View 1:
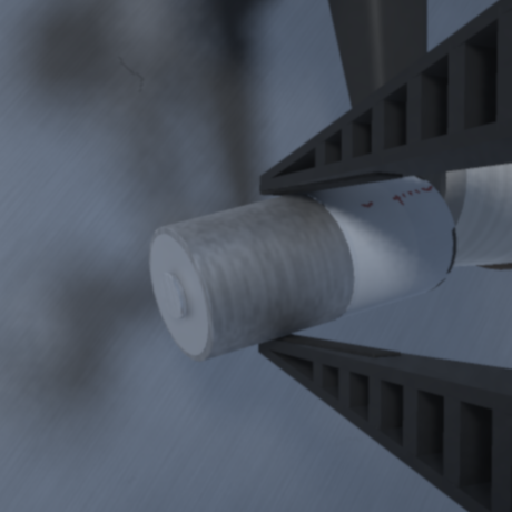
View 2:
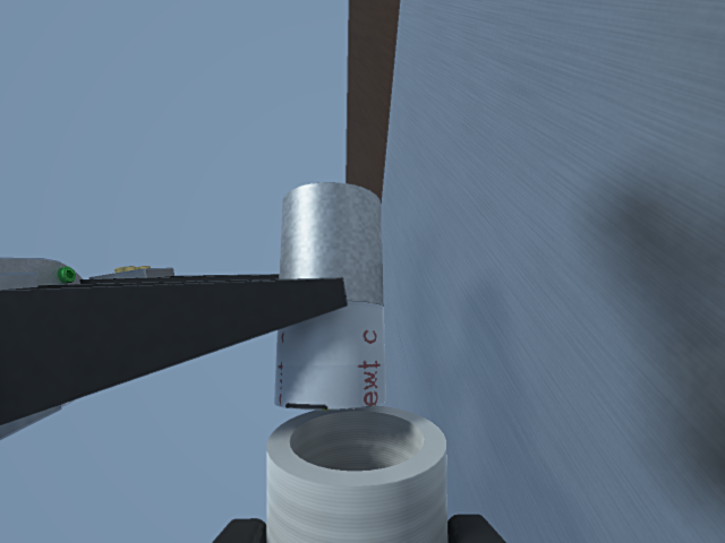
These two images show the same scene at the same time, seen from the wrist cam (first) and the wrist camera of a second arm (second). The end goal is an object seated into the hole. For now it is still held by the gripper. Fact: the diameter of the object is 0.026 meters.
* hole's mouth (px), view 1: [392, 186]
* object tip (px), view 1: [401, 231]
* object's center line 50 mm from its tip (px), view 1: [176, 294]
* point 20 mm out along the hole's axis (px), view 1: [308, 189]
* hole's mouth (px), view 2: [357, 435]
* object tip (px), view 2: [331, 402]
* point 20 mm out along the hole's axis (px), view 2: [356, 338]
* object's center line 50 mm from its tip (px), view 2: [332, 204]
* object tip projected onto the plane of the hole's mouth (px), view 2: [331, 417]
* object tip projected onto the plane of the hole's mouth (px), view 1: [416, 230]
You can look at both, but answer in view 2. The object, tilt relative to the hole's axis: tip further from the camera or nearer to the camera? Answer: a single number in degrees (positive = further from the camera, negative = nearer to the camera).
-11
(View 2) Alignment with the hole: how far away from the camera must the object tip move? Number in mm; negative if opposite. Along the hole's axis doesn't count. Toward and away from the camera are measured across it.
-10.0
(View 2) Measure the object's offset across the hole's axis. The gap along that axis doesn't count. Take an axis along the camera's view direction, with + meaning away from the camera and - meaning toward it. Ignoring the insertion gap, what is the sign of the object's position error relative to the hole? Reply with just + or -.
+
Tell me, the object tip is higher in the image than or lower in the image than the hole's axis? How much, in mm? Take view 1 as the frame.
lower, 9.4 mm
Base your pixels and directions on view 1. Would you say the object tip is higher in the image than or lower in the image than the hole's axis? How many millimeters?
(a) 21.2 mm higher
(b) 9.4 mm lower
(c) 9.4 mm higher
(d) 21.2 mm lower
b
